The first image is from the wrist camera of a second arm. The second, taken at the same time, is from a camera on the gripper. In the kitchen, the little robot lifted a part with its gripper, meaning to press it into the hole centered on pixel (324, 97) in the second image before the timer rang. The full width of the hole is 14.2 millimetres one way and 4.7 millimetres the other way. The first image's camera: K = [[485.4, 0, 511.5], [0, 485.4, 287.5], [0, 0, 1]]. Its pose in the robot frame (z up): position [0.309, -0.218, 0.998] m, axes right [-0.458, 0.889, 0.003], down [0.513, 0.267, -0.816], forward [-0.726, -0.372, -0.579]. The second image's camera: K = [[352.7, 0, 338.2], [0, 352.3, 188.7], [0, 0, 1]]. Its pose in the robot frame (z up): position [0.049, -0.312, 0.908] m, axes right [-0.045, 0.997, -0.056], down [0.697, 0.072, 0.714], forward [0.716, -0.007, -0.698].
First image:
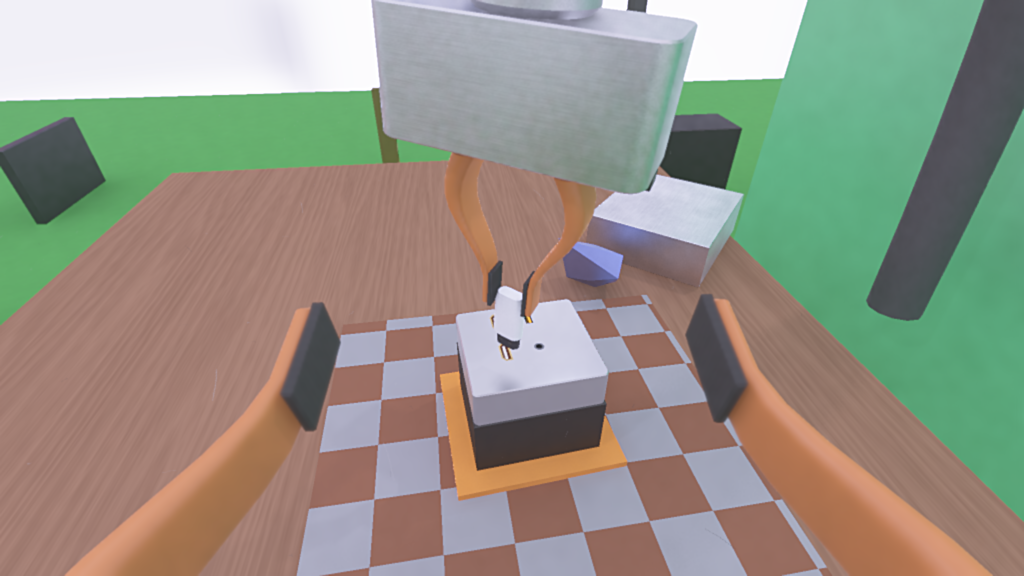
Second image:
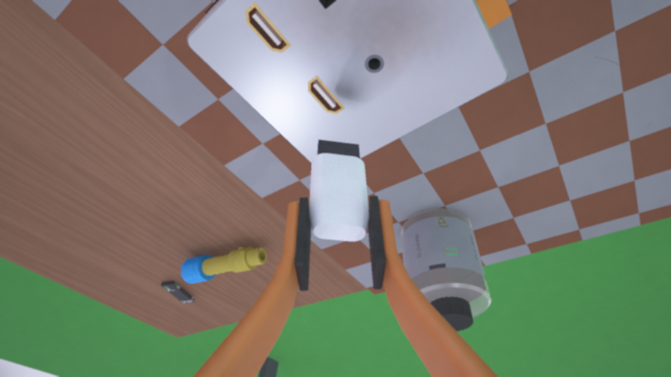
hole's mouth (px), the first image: (505, 351)
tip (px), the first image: (507, 344)
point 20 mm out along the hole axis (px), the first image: (505, 326)
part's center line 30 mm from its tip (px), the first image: (510, 303)
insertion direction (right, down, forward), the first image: [0.00, 0.82, 0.58]
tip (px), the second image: (337, 146)
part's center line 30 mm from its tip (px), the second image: (339, 213)
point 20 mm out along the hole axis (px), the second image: (319, 130)
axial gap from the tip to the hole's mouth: 16.0 mm
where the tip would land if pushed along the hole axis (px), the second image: (340, 119)
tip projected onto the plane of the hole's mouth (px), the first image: (507, 364)

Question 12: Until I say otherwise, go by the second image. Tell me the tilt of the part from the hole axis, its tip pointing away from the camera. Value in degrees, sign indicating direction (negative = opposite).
0

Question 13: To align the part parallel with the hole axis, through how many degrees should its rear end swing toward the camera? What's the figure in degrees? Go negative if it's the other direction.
0

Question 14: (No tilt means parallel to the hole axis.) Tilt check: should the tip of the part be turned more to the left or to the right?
right

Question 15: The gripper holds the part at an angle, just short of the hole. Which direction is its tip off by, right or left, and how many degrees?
Left, 4 degrees

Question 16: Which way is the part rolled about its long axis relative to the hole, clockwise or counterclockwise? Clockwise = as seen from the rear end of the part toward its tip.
counterclockwise

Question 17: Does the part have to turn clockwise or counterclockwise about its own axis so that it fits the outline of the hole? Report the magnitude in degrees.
clockwise, 43 deg

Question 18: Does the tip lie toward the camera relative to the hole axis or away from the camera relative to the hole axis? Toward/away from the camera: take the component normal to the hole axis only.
away

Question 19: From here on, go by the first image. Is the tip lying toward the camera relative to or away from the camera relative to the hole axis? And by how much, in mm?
toward, 11.0 mm

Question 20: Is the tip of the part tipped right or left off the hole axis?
left
